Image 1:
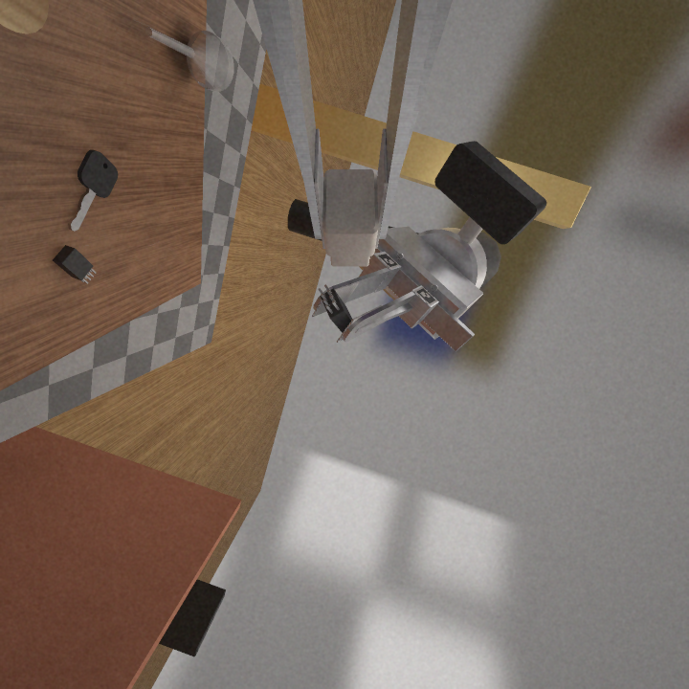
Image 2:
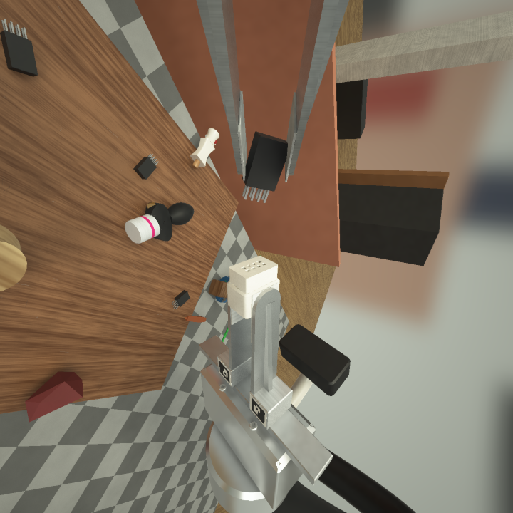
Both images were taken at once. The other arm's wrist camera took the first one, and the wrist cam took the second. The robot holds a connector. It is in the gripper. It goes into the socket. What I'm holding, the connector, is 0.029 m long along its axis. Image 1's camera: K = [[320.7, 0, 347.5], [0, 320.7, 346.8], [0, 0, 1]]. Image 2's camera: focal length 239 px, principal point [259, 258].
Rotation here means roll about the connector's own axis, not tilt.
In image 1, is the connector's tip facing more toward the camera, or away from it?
Toward
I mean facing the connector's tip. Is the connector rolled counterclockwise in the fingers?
No
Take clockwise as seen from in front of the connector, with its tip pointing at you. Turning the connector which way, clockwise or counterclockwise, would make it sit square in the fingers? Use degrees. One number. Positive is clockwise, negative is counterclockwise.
-17.8
